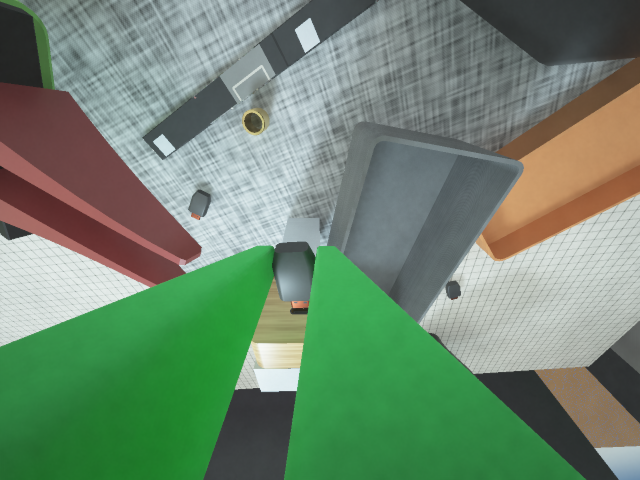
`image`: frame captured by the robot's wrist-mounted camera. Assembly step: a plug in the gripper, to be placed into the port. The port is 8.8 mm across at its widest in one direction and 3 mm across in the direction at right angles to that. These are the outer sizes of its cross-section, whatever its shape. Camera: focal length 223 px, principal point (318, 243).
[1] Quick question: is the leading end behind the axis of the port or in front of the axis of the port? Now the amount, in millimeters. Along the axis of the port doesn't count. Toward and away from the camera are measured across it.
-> in front, 7 mm
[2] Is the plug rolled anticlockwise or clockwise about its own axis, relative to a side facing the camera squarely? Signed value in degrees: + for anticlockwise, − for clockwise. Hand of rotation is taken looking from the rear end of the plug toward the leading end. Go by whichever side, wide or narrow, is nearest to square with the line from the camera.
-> -12
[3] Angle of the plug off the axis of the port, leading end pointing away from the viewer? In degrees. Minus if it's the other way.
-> -1
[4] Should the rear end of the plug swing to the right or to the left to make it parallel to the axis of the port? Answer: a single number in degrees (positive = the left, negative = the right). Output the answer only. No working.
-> -4
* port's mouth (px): (300, 310)
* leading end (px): (301, 305)
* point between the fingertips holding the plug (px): (296, 258)
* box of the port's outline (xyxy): [291, 308, 310, 313]
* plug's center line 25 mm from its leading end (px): (293, 256)
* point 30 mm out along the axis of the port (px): (296, 259)
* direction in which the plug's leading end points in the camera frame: [0.07, 0.83, 0.56]
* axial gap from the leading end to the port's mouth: 11 mm
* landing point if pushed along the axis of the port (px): (303, 322)
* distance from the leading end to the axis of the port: 7 mm
